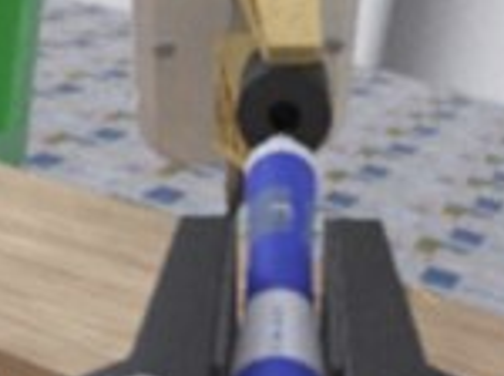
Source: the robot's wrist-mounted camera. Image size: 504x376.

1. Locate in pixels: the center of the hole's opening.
(284, 116)
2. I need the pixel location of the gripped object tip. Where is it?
(282, 151)
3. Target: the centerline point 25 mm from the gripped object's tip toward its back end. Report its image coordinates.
(280, 224)
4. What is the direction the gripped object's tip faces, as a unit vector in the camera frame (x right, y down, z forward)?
[0.05, -0.51, 0.86]
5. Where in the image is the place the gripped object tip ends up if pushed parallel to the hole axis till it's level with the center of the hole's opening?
(282, 116)
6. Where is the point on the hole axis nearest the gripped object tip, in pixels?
(283, 150)
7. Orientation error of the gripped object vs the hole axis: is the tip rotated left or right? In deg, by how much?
0.1° left
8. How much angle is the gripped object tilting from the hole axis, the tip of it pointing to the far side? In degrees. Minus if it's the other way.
-3.0
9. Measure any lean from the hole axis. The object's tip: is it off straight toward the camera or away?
Toward, by 3.0°.
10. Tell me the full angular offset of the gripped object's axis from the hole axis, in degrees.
3.0
